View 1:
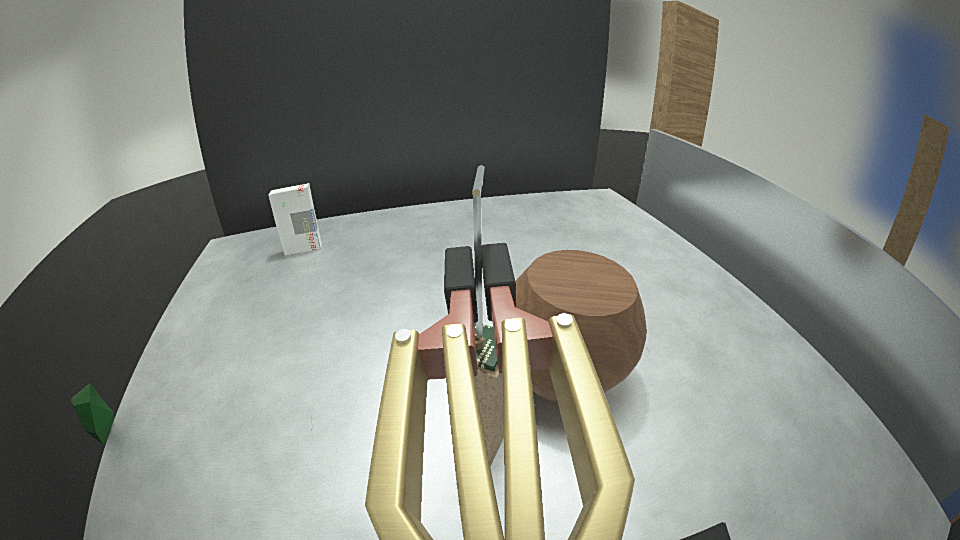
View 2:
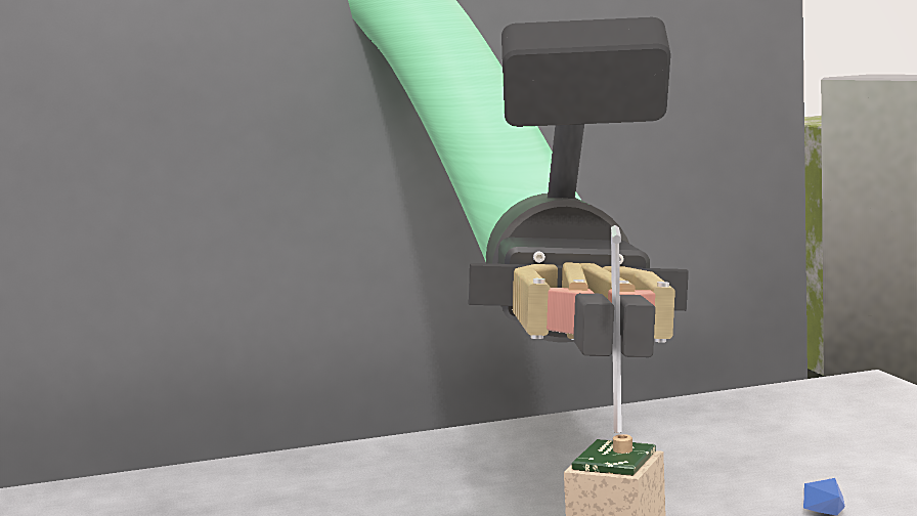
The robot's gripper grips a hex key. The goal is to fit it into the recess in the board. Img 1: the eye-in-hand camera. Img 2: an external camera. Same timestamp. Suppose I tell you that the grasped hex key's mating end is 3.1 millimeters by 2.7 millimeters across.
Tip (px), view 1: [479, 336]
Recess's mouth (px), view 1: [476, 338]
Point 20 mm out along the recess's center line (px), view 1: [476, 305]
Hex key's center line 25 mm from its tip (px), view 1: [478, 294]
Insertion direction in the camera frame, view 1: [-0.01, 0.83, 0.56]
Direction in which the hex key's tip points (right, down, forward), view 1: [0.01, 0.82, 0.58]
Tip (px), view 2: [617, 431]
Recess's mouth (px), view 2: [622, 437]
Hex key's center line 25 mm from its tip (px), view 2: [616, 361]
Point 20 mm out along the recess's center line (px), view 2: [620, 380]
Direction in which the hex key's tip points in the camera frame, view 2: [0.03, 0.99, 0.14]
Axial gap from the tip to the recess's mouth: 2 mm
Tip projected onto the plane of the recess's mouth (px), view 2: [617, 436]
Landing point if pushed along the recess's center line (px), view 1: [479, 339]

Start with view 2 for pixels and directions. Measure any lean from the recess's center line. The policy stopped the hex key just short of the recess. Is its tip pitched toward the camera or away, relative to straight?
Its tip is pitched toward the camera.

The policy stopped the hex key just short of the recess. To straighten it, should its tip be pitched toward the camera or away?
Its tip should be pitched away from the camera.

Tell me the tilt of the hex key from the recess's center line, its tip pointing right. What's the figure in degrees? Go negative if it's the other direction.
-1

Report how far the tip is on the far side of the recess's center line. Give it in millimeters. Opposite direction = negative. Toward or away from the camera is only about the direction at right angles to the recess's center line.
0

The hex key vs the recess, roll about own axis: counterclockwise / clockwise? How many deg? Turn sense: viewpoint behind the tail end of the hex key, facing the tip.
Unclear from this view: somewhere between 11 degrees clockwise and 38 degrees counterclockwise. I'd look again from closer, or from another side.
